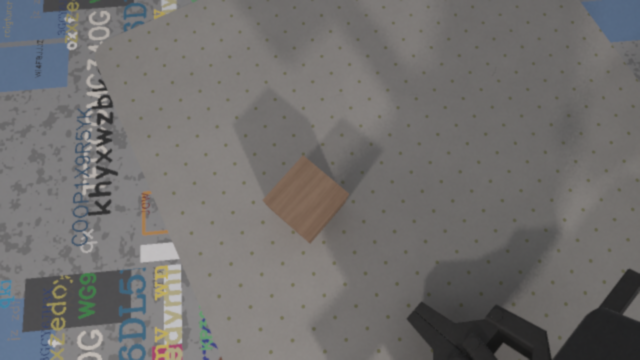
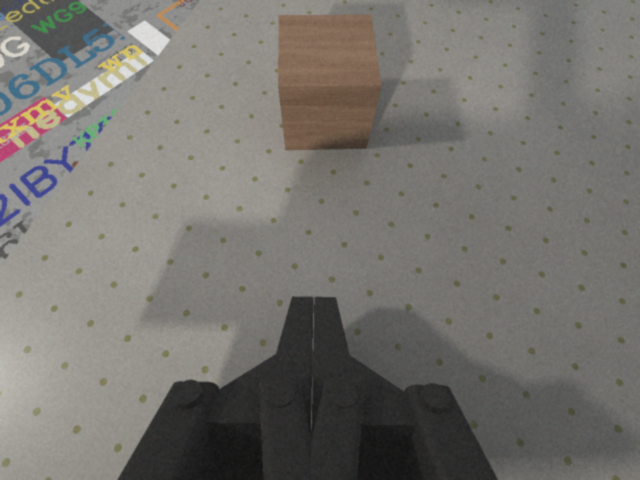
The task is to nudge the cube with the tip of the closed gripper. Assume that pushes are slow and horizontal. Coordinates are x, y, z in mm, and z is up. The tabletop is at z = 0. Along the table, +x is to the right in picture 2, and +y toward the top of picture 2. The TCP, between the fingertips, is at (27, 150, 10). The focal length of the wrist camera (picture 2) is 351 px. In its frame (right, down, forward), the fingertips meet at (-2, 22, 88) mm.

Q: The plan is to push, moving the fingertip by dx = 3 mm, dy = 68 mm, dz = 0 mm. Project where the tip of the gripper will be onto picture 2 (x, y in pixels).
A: (324, 115)

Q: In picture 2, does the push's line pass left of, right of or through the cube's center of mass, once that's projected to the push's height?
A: Through it

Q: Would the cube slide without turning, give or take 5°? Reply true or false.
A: true

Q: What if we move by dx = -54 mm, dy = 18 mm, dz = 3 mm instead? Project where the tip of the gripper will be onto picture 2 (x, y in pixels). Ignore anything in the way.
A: (105, 257)

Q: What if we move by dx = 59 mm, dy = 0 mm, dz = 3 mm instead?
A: (553, 328)

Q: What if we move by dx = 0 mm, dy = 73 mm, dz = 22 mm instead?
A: (315, 41)
